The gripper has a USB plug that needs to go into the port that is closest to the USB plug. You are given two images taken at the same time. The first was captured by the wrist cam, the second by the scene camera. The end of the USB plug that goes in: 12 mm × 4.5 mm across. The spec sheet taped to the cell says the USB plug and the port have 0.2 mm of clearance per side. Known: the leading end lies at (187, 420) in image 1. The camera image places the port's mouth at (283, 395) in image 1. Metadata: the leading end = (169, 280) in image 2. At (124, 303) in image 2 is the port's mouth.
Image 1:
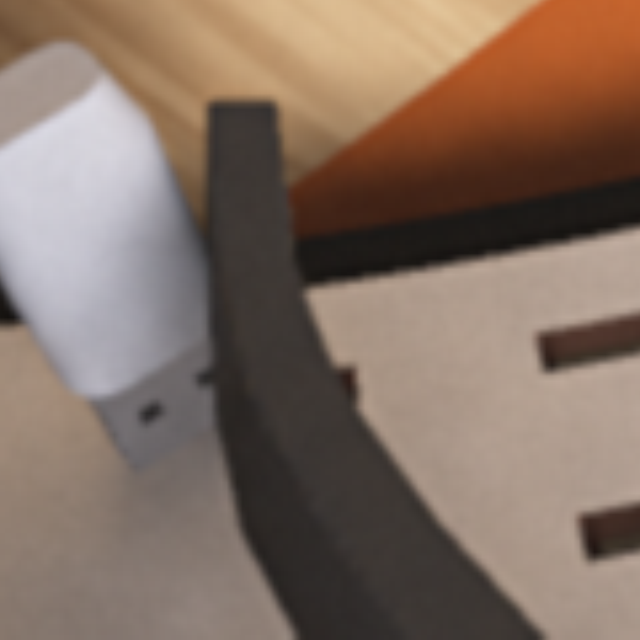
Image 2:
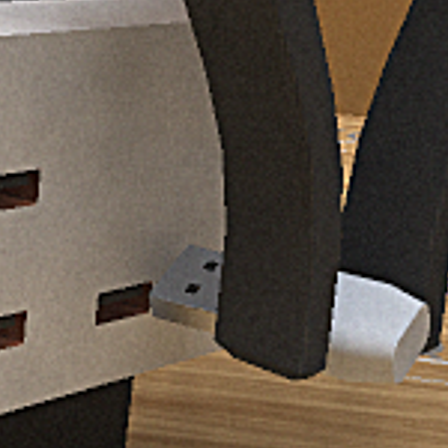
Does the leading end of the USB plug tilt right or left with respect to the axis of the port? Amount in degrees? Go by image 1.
8° right
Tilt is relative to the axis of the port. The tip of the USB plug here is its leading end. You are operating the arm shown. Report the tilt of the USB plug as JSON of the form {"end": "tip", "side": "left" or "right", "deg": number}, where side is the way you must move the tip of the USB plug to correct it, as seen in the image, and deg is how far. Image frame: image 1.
{"end": "tip", "side": "left", "deg": 8}
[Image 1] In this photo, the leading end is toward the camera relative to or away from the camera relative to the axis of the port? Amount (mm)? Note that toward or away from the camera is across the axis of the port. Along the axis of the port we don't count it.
2 mm toward
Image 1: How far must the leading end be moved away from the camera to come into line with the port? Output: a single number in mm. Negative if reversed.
+2
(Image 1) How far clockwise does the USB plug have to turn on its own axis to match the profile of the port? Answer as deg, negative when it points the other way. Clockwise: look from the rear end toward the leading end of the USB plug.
+29
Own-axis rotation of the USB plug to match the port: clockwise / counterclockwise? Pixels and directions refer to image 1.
clockwise
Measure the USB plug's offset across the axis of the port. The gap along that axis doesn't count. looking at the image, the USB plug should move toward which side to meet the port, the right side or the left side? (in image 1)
the right side
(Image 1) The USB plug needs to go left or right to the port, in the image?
Right
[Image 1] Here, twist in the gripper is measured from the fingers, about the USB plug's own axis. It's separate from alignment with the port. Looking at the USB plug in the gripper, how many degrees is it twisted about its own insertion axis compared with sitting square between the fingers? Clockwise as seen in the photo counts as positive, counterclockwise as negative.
-29°
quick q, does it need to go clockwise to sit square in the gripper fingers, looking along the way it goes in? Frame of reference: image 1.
yes
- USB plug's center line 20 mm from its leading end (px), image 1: (105, 264)
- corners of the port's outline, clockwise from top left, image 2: (98, 293), (153, 280), (149, 312), (94, 326)
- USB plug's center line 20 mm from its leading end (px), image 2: (292, 312)
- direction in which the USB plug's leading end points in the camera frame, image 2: [-0.82, -0.26, 0.52]
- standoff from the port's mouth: 2 mm
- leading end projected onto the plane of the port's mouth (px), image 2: (160, 276)
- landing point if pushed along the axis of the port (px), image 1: (190, 433)
